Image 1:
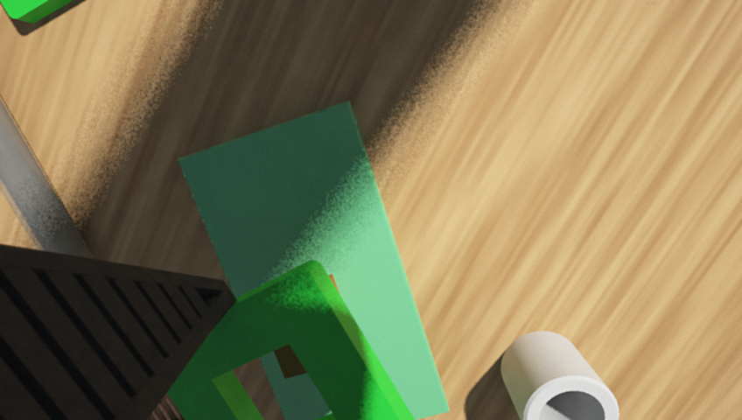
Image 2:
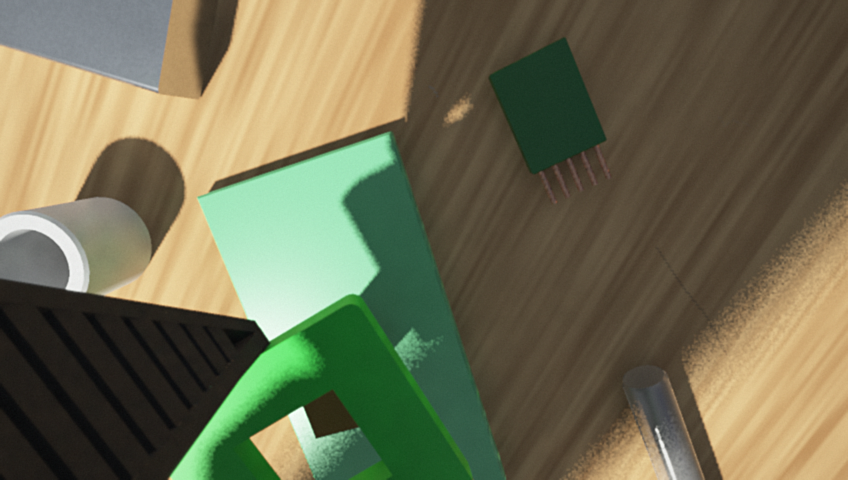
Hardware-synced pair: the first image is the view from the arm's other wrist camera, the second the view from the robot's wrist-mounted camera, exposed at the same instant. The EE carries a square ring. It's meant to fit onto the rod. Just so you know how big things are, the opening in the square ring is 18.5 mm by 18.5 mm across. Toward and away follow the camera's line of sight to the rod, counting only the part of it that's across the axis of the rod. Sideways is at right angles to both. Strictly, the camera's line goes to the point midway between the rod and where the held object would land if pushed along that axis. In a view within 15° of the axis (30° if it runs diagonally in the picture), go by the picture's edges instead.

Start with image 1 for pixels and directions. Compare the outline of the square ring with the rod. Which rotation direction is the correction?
Clockwise
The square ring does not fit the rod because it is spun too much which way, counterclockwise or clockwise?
counterclockwise
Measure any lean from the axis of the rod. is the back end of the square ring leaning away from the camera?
yes
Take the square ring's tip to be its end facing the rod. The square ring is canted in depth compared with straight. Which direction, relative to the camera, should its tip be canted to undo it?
Away from the camera
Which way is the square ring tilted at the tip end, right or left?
Right
